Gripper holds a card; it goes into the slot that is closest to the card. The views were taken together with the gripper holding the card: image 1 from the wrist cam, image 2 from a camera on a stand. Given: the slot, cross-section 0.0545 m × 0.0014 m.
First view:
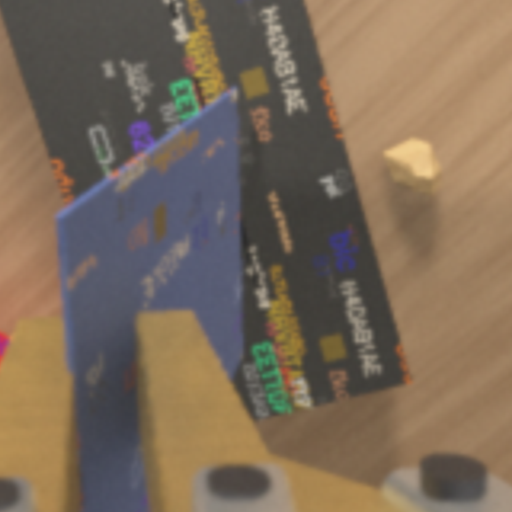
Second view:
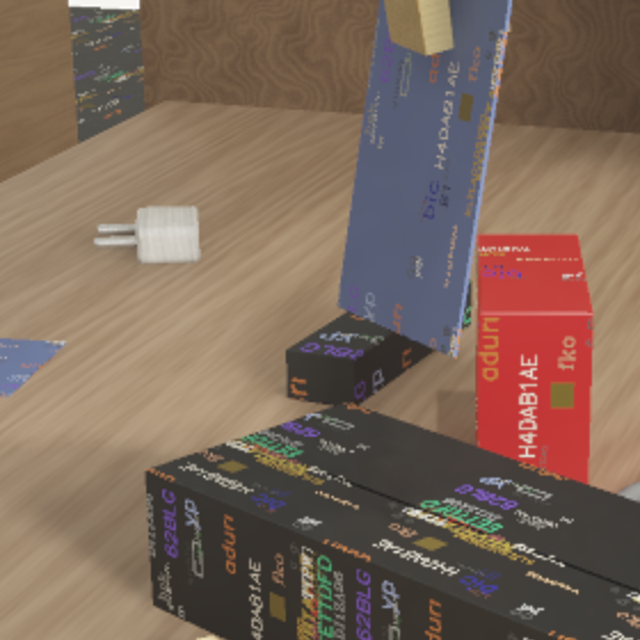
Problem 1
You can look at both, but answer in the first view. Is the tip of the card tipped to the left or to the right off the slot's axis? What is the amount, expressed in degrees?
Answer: 12 deg right
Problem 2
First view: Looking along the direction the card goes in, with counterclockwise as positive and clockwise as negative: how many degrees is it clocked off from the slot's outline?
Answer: -16°
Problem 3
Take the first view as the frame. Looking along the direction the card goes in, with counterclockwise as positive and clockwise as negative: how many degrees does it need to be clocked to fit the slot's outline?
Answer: 16°
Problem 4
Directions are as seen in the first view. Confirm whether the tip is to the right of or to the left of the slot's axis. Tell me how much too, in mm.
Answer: 2.1 mm right
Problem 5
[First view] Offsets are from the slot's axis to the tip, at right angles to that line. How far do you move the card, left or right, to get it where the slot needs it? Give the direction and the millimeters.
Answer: 2.1 mm left
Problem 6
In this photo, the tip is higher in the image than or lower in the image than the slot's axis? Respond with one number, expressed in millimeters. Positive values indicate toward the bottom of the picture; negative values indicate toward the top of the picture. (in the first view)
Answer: -0.6
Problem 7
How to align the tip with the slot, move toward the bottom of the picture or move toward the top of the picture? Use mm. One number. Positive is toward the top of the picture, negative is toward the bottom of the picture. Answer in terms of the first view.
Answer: -0.6
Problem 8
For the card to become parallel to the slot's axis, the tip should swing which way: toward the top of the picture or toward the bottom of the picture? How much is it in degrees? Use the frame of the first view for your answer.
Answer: 3 deg down
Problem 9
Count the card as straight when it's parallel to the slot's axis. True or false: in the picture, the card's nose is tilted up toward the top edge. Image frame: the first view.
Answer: True
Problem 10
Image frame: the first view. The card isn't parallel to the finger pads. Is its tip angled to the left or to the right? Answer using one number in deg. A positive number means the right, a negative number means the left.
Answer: 21
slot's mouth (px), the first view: [228, 185]
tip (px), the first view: [238, 226]
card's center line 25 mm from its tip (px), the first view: [208, 269]
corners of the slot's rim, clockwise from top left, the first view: [193, 82], [198, 80], [261, 285], [256, 286]
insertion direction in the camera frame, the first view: [0.11, -0.20, 0.97]
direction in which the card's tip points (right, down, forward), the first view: [0.31, -0.25, 0.92]
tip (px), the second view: [394, 331]
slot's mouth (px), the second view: [402, 502]
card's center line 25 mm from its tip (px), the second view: [410, 222]
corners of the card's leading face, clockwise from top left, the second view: [339, 307], [342, 308], [453, 356], [449, 356]
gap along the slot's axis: 43.1 mm
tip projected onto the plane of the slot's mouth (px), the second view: [395, 504]
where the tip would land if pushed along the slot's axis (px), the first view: [237, 183]
